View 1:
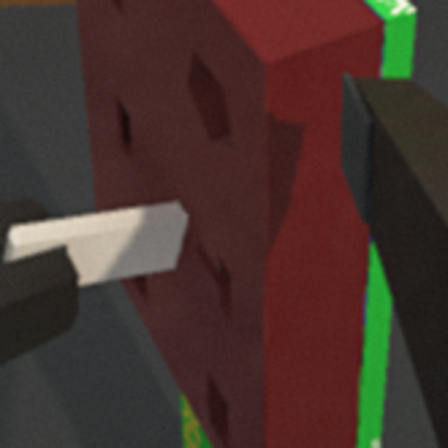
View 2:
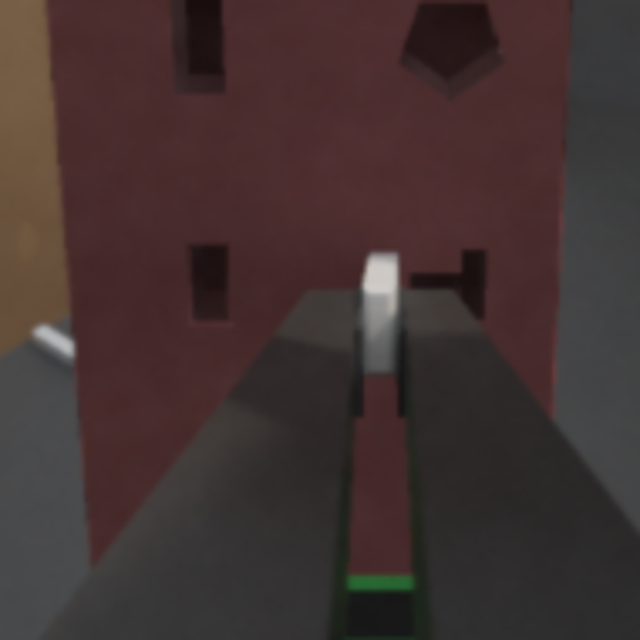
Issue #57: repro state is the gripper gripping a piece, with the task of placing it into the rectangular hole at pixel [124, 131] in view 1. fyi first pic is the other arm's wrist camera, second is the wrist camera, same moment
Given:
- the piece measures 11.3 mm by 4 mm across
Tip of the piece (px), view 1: (179, 234)
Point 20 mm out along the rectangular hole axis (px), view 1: (25, 167)
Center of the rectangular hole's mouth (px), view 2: (208, 285)
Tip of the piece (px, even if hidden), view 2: (383, 290)
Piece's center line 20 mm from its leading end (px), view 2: (381, 314)
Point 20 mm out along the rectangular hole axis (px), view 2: (186, 347)
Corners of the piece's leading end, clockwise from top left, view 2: (375, 258), (391, 258), (391, 322), (375, 322)
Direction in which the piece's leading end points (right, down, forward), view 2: [0.02, 0.01, 1.00]
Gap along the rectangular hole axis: 1.5 mm
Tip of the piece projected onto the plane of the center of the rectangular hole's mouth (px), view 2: (383, 286)
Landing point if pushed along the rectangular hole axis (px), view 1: (187, 231)
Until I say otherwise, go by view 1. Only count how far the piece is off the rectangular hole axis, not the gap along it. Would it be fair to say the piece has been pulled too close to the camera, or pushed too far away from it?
pulled
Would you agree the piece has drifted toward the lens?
Yes
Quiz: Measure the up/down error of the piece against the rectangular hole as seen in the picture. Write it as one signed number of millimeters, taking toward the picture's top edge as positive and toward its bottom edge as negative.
-20.4 mm
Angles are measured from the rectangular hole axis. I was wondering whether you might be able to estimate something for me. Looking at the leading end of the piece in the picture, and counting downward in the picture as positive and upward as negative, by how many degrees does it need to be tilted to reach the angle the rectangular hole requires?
-11°
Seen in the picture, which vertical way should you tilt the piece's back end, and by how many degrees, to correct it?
Down, 11°
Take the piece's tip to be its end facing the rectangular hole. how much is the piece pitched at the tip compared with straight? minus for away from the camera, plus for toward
-11°
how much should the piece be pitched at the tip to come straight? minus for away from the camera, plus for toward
+11°
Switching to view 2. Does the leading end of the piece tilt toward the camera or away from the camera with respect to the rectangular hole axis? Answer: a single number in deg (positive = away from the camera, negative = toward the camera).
15
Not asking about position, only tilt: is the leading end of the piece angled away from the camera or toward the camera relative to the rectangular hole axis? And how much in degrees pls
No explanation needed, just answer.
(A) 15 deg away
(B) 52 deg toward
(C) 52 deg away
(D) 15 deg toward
A
